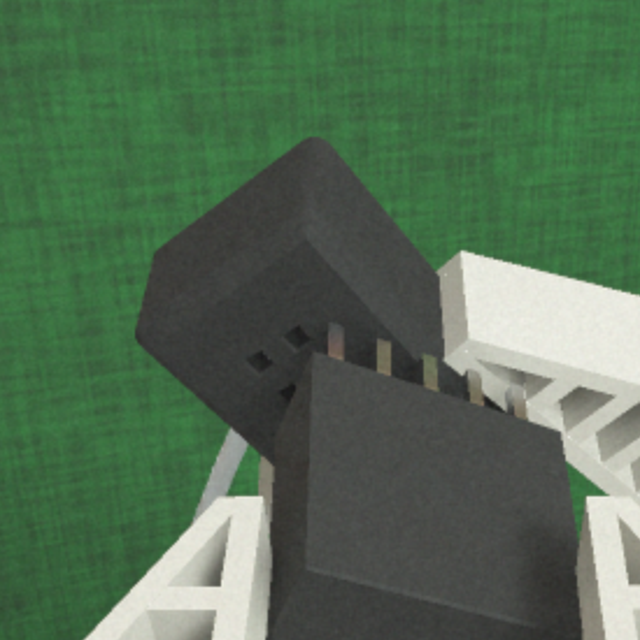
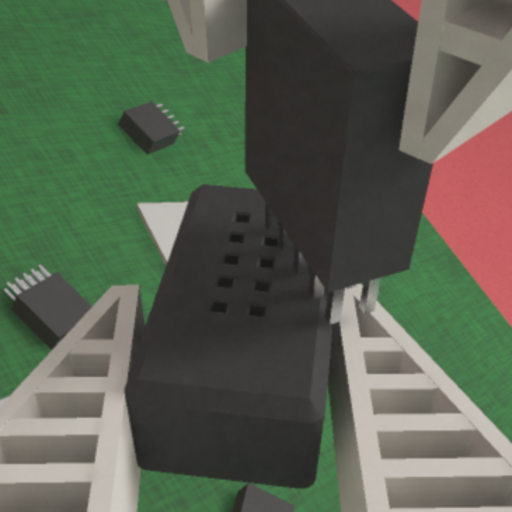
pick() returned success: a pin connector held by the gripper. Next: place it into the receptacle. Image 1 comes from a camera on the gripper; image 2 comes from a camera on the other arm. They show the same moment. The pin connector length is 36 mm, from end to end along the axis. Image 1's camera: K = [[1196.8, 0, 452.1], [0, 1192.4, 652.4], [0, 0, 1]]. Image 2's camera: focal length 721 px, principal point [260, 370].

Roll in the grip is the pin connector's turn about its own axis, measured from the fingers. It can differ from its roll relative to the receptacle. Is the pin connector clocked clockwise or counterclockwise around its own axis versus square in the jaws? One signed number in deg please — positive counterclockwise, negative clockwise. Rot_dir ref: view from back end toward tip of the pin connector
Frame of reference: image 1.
-23.7

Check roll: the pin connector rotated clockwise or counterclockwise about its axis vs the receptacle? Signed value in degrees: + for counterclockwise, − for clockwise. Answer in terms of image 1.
30.1

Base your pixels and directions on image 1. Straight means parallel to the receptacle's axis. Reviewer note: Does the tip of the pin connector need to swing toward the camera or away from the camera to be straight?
The tip needs to swing 2.0° away from the camera.

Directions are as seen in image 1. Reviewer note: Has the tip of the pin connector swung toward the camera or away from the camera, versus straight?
The tip has swung 2.0° toward the camera.

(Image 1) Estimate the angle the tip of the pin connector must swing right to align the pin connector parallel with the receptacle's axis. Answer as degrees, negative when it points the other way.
1.7

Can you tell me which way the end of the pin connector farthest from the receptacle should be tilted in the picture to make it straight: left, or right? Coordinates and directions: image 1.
Left

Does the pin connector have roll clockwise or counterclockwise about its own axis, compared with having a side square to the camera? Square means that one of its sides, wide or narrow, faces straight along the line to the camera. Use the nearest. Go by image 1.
clockwise

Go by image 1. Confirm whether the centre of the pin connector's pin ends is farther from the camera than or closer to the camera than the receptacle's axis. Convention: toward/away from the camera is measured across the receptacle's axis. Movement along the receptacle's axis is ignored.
closer

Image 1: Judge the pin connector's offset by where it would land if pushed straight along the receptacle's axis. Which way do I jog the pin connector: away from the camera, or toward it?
away
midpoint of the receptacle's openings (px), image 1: [341, 414]
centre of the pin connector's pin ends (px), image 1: [416, 379]
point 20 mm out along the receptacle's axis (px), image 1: [333, 545]
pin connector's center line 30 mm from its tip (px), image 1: [427, 596]
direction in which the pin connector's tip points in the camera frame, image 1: [-0.05, -0.79, 0.61]
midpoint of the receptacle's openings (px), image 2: [248, 260]
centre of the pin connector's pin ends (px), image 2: [316, 266]
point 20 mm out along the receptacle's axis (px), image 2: [250, 130]
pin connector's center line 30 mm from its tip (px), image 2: [337, 56]
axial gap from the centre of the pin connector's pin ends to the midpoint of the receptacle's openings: 0.7 mm
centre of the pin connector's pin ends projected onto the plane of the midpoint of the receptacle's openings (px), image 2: [316, 269]
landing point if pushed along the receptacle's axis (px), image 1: [416, 375]
